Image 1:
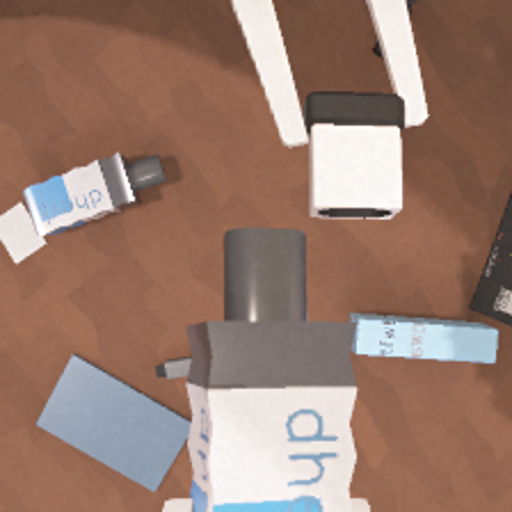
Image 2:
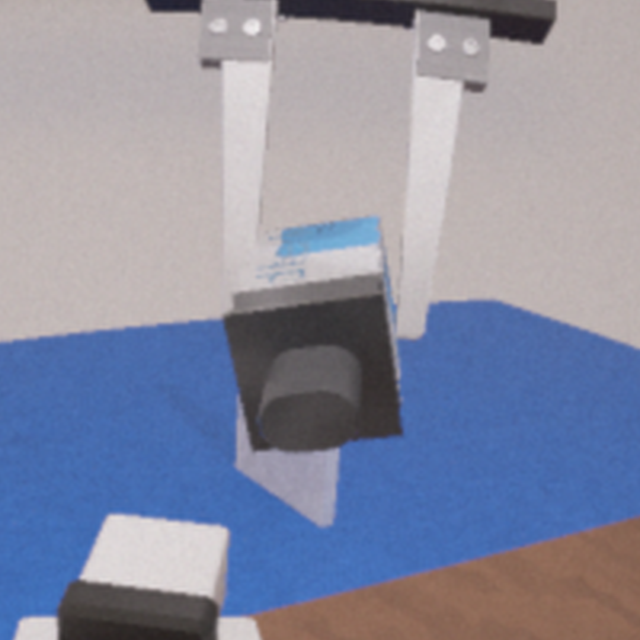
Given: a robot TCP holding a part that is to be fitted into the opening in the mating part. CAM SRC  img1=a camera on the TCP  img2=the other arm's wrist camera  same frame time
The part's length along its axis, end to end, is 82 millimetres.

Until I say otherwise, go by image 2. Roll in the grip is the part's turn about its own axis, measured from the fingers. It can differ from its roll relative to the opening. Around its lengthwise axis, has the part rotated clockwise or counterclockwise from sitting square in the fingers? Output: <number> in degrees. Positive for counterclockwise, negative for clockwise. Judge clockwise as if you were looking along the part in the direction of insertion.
-14

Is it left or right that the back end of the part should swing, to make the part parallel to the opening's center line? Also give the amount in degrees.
0°

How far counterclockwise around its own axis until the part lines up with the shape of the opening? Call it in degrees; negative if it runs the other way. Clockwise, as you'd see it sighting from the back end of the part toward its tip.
14

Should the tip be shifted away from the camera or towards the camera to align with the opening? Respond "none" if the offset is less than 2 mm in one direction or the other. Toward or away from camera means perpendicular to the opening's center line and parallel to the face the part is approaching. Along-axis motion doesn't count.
Away

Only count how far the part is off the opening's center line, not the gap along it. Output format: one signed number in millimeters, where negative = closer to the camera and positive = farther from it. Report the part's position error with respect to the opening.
-29
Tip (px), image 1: [264, 232]
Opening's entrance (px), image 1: [354, 212]
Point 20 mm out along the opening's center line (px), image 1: [356, 290]
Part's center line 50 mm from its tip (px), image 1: [266, 461]
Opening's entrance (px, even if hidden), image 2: [167, 557]
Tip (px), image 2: [308, 422]
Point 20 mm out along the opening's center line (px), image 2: [185, 500]
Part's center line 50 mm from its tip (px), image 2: [322, 320]
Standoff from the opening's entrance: 9 mm
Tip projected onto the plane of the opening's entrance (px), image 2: [305, 448]
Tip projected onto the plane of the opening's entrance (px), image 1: [264, 190]

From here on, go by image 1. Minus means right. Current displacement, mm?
21 mm

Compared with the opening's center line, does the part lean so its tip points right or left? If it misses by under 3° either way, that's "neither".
neither
